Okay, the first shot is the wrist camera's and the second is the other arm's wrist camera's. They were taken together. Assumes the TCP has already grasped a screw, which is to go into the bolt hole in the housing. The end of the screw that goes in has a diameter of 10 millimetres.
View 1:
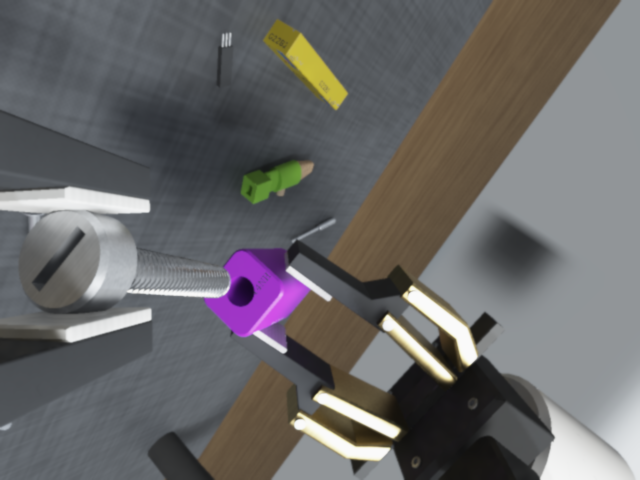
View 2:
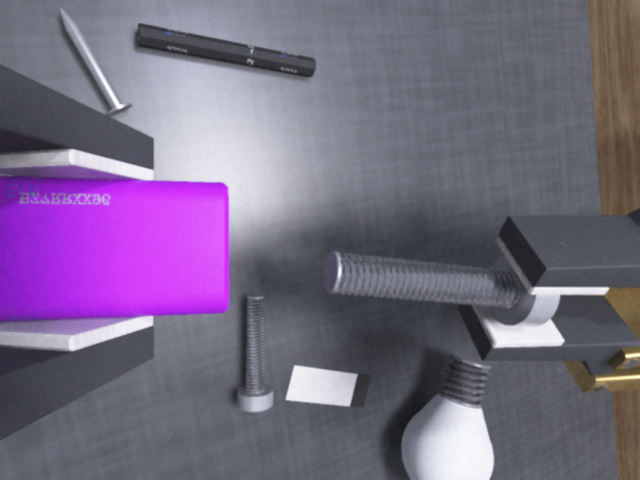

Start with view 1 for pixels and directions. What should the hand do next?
Tilt the screw's tail end 8 degrees toward the bottom of the picture and 2 degrees away from the viewer, pivoting on its tip. Move the screw 4.6 mm toward the bottom of the picture and 3.8 mm away from the viewer. Then guide it straight in.

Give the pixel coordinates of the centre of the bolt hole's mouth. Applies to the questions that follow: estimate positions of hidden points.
[240, 291]

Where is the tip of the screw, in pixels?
[216, 281]

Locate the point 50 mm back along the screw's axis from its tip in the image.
[97, 264]

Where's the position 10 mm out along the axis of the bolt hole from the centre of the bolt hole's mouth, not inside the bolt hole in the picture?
[227, 294]

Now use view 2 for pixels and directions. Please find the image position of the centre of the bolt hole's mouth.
[226, 247]

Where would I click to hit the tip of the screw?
[330, 272]

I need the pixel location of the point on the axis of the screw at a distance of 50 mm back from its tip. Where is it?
[505, 289]

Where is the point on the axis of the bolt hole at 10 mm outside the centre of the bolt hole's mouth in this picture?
[272, 247]

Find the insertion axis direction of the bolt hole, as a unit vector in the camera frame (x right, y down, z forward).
[-0.97, 0.00, -0.24]

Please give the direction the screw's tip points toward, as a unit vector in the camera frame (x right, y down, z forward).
[-0.94, -0.11, -0.33]

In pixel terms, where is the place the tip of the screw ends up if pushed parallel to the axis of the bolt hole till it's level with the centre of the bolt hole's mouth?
[226, 273]

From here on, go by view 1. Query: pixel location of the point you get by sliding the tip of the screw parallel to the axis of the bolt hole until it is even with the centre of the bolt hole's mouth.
[247, 276]
